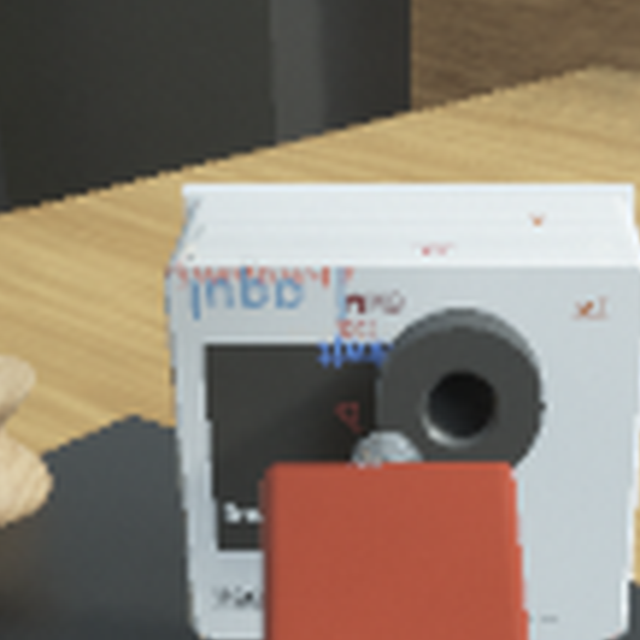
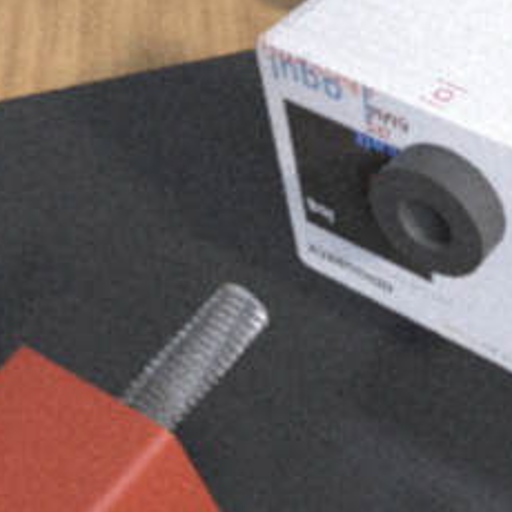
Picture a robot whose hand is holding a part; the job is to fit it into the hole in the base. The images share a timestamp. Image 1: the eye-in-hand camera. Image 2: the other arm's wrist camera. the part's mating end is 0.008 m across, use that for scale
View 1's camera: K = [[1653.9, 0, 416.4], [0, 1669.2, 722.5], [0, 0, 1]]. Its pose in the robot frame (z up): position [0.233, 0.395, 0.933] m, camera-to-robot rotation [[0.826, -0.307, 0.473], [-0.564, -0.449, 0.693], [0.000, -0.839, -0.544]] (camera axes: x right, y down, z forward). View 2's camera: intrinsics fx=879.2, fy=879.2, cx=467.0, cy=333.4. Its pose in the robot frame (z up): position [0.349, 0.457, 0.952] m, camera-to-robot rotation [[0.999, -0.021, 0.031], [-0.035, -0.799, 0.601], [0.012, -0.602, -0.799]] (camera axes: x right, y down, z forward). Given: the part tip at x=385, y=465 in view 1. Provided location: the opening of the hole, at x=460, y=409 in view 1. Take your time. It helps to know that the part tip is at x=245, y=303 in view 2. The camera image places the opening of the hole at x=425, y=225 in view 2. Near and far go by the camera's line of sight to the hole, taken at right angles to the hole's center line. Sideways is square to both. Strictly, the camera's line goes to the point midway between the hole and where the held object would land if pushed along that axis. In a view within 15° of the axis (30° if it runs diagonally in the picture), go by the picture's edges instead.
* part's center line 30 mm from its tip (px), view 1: x=391, y=613
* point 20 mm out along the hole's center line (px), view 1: x=464, y=477
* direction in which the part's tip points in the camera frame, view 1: [-0.03, -0.58, 0.81]
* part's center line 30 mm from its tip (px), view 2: x=84, y=481
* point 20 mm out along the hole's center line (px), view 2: x=346, y=310
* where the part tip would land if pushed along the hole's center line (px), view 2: x=376, y=174
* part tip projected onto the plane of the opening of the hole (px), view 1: x=389, y=363

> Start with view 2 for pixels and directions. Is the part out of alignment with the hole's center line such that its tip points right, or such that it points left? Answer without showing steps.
left

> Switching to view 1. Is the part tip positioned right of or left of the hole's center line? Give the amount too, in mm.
left, 8.7 mm

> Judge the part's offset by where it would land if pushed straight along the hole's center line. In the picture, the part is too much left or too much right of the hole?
Too much left
